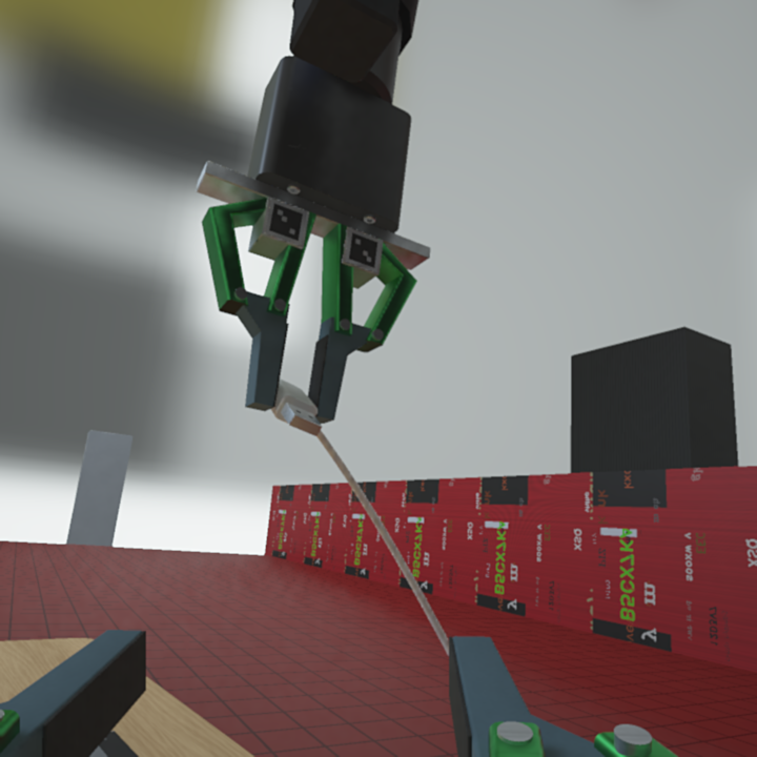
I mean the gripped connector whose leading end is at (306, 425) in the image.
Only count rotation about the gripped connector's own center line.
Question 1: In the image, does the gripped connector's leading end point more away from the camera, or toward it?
toward
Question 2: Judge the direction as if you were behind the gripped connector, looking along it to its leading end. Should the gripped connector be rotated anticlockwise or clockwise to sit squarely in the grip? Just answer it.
clockwise
